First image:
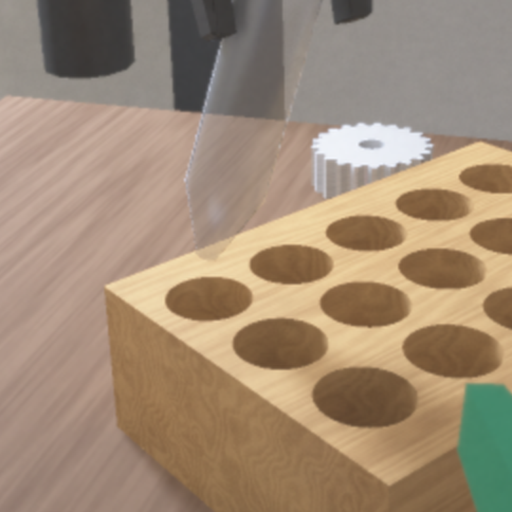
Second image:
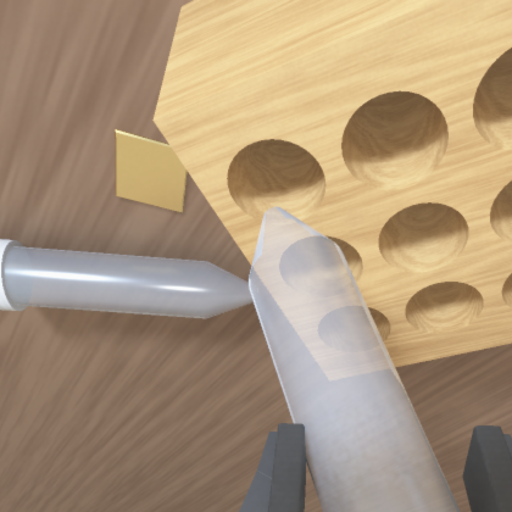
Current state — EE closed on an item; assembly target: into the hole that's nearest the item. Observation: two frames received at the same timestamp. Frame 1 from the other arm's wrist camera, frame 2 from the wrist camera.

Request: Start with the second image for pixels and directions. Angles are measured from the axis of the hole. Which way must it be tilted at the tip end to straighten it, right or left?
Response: right

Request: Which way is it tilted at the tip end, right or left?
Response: left

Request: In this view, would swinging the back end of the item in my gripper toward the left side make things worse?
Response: No

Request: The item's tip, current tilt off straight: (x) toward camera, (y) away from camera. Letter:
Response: y

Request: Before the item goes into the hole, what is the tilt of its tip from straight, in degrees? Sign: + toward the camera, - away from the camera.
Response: -3°

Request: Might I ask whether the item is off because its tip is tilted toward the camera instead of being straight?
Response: No

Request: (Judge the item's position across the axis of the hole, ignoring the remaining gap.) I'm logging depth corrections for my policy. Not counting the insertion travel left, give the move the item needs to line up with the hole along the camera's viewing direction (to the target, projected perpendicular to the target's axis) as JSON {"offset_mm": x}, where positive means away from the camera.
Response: {"offset_mm": 1.1}

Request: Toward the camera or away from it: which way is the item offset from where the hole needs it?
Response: Toward
